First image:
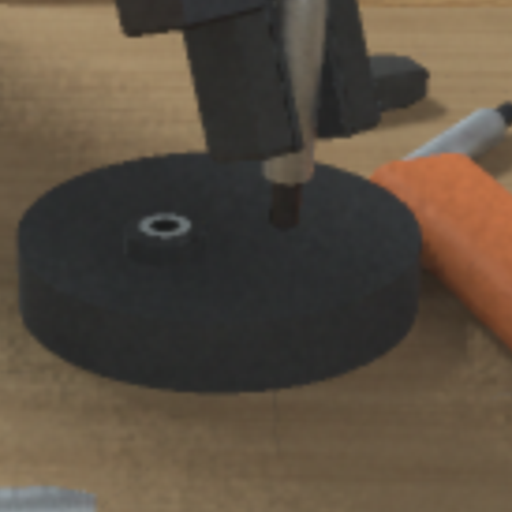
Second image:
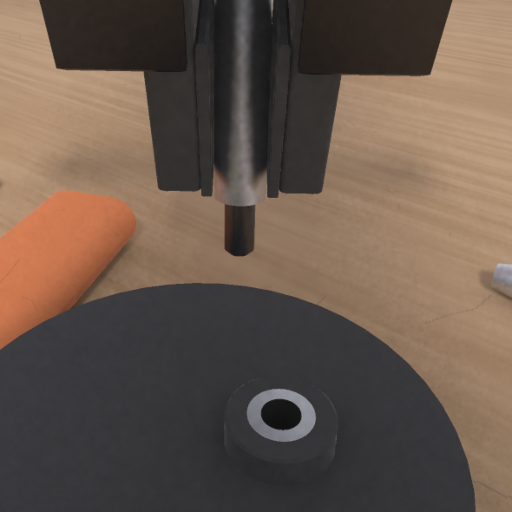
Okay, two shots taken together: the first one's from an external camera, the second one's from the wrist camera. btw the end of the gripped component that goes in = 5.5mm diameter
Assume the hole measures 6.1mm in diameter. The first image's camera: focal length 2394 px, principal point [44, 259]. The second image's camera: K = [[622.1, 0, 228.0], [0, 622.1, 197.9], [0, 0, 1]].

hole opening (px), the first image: [165, 225]
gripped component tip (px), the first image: [283, 224]
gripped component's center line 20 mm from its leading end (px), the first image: [291, 128]
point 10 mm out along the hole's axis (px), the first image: [164, 179]
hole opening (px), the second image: [281, 414]
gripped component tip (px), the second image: [239, 251]
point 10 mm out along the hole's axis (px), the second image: [284, 362]
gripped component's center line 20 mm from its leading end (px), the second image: [240, 147]
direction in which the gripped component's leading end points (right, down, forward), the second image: [-0.01, 0.93, 0.38]
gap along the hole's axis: 9.6 mm
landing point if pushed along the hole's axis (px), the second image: [238, 294]
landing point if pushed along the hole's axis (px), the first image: [282, 270]
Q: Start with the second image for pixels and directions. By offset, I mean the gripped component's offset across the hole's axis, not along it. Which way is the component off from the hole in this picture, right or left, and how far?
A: Left, 7.9 mm
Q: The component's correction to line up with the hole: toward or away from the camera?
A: Toward
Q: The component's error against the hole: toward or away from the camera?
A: Away
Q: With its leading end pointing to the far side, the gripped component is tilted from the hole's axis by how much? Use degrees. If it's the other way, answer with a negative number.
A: -5
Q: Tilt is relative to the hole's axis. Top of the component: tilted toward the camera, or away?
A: Away
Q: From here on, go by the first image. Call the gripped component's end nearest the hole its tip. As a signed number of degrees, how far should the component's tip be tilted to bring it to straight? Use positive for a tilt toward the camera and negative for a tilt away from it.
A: +4°
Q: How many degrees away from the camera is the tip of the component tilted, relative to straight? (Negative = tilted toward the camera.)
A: 4°
